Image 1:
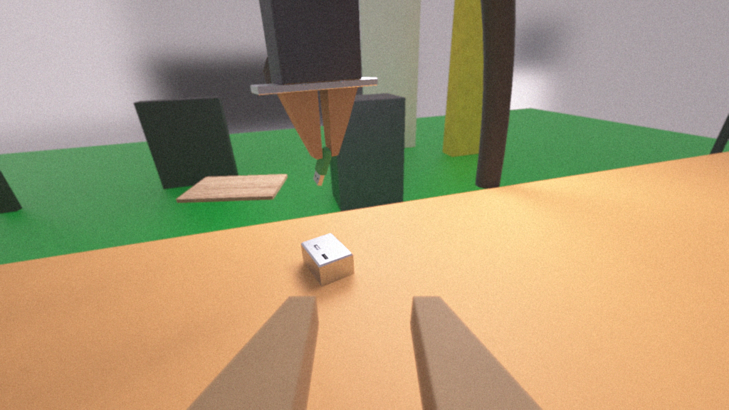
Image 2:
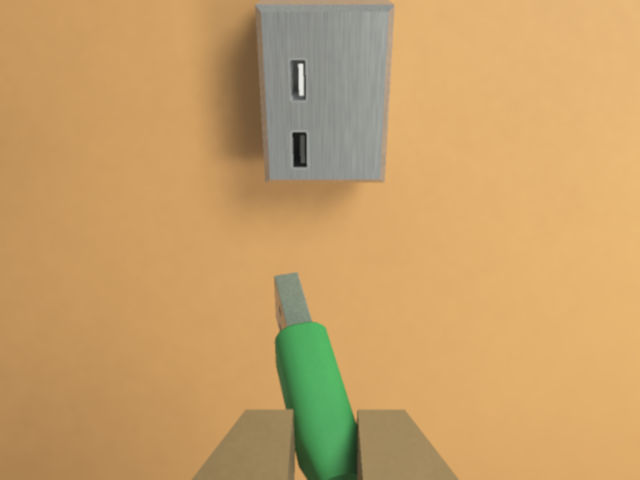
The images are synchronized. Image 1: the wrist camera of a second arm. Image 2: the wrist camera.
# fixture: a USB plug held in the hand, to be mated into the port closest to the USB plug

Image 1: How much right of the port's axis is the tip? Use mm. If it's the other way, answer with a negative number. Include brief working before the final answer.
Tip at (317, 182), port at (324, 256)
Gap along the axis ≈ 88.2 mm
Pushed straight in, it lands at (325, 255)
Its miss has a component of 0.6 px right
Scale that way ≈ 0.91 px/mm
Offset = 0.6 / 0.91 = 0.7 mm
=> 0.7
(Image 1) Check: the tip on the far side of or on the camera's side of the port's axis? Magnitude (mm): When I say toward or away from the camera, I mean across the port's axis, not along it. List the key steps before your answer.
Image 1: tip at (317, 182), port at (324, 256)
Image 2: tip at (286, 294), port at (299, 150)
Let g be the gap along the axis, d the offset away from image 1's camera, and s the offset to the right in image 1
s ≈ 0.6 mm
In image 1 it looks 73.4 mm out along the axis: 0.82 g + 0.57 d = 73.4
In image 2 it looks 26.9 mm out along the axis: 0.32 g - 0.92 d + 0.21 s = 26.9
Solving: g = 88.4 mm, d = 1.6 mm
=> Far side, 1.6 mm
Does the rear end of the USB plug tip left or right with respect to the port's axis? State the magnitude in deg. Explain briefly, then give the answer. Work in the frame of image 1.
Tip at (317, 182)
30 mm back along its center line: (325, 155)
If it were straight, that would be at (314, 152)
The difference has a component of 10.7 px right
At about 1.07 px/mm, that's 10.7 / 1.07 = 10.0 mm
Its rear end leans asin(10.0 / 30) = 19° that way, so its tip points left
=> Right, 19°
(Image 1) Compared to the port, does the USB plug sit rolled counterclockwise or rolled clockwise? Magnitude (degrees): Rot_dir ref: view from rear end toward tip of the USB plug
0°
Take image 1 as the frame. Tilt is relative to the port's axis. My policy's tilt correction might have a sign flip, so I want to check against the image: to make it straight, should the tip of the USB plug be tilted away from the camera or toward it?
The tip should be tilted toward the camera.
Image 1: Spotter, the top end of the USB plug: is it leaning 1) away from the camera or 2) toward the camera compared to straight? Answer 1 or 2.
2
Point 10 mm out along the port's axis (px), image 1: (324, 249)
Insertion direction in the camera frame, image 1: [0.04, 0.90, 0.43]
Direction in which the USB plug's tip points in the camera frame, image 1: [-0.32, 0.80, 0.50]
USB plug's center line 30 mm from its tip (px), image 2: (326, 443)
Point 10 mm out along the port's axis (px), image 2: (298, 160)
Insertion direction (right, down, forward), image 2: [0.00, -0.48, 0.88]
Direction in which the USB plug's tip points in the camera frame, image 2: [-0.25, -0.69, 0.68]
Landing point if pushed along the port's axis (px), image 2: (303, 146)
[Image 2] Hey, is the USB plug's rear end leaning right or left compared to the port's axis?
Right
